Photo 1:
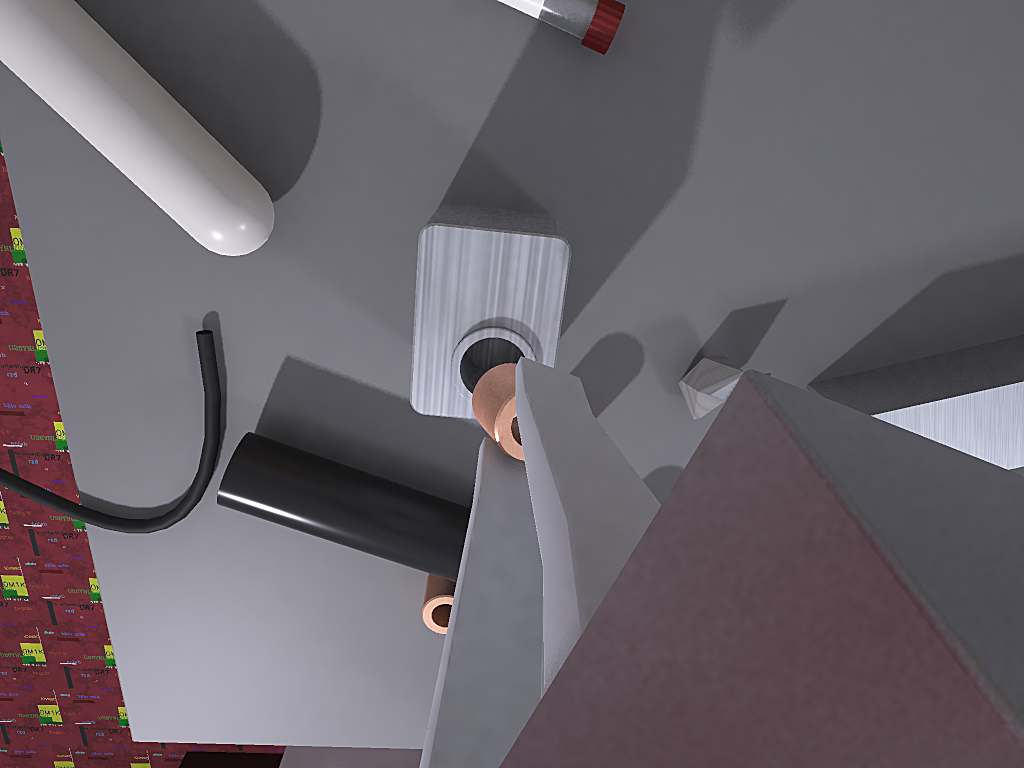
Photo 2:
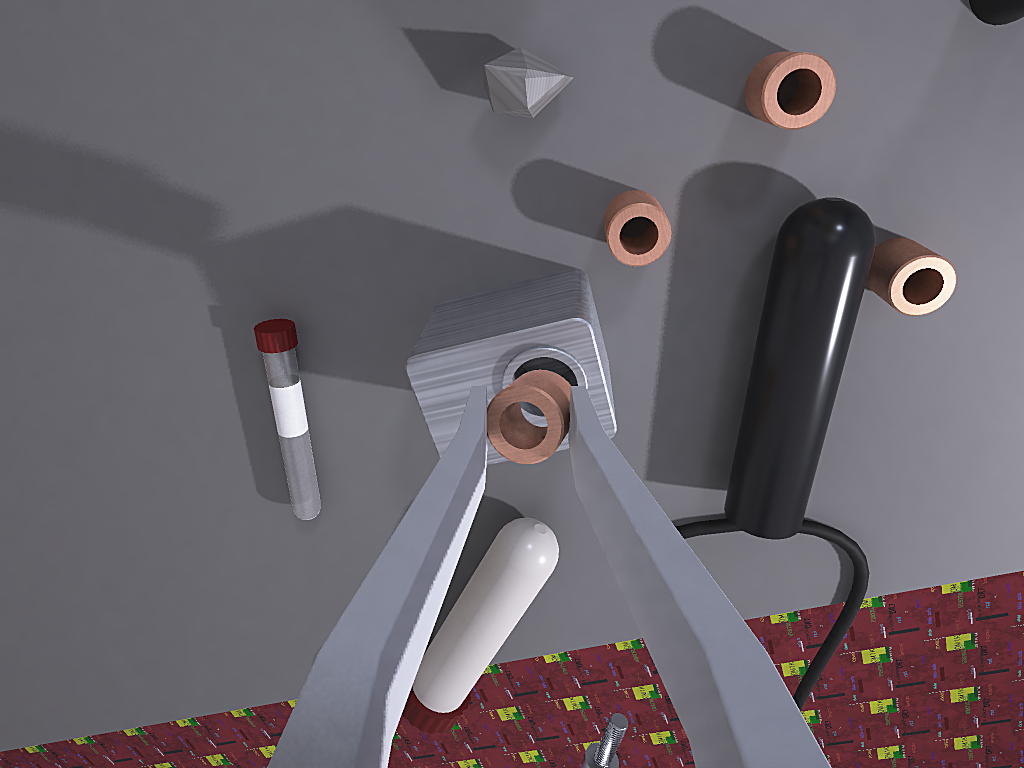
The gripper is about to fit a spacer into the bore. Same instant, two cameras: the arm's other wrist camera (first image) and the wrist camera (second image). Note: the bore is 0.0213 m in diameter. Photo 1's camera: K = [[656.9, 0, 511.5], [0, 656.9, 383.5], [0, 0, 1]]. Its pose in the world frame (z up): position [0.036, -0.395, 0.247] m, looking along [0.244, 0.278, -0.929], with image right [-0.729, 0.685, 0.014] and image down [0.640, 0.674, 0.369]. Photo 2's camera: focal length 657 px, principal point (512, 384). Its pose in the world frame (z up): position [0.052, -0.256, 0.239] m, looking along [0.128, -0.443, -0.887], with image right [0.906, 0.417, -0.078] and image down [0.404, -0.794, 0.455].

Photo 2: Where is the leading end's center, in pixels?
(541, 405)

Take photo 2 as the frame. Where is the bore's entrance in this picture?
(544, 387)

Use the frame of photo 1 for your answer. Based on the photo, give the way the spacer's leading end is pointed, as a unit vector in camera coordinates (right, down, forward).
[-0.32, -0.28, 0.91]

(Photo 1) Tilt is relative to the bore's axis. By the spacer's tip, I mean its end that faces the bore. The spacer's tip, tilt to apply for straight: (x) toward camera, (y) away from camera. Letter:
x

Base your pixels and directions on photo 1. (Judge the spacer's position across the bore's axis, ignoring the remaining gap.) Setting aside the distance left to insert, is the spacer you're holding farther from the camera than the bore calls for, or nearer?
Farther

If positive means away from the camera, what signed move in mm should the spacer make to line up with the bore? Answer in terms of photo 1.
-1.4 mm

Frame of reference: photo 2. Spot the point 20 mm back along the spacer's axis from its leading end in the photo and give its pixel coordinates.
(525, 423)

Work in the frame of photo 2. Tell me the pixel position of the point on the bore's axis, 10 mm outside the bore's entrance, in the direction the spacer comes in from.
(543, 402)

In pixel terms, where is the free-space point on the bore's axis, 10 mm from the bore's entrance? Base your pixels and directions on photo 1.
(493, 381)

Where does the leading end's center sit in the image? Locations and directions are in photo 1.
(507, 398)

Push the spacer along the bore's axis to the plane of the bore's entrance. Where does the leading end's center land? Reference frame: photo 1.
(506, 374)

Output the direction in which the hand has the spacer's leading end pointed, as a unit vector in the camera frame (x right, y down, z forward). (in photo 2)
[0.26, -0.20, 0.95]

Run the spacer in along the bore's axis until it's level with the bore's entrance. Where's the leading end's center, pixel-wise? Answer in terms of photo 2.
(544, 375)

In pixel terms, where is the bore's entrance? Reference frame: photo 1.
(493, 369)

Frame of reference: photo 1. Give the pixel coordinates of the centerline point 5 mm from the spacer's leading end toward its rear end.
(512, 404)

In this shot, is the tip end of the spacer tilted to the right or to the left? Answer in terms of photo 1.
It's tilted to the left.

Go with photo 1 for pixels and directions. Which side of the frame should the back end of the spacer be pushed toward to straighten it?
Left

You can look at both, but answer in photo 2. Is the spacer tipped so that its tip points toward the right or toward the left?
Its tip points toward the right.

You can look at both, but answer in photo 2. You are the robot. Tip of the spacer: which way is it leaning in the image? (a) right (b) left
a
